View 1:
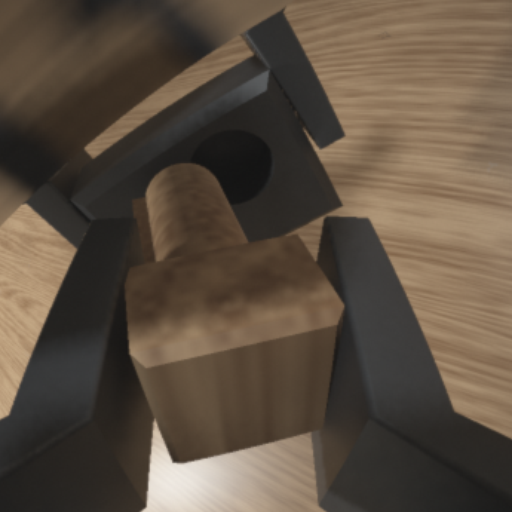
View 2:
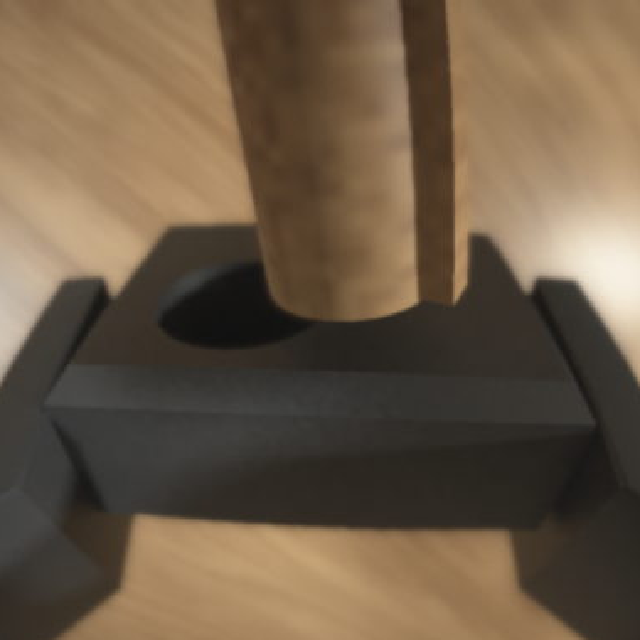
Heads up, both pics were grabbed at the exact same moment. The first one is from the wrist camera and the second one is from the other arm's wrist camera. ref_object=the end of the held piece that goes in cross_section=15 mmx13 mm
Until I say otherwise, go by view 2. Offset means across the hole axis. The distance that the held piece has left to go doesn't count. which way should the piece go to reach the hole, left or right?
left
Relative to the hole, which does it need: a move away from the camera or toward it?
away
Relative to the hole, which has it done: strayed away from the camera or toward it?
toward
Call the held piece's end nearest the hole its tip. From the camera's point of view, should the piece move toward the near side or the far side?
Toward the far side.
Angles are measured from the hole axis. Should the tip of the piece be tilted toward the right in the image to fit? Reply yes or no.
no
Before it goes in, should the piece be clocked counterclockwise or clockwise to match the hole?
counterclockwise
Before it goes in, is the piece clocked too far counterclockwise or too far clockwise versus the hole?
clockwise
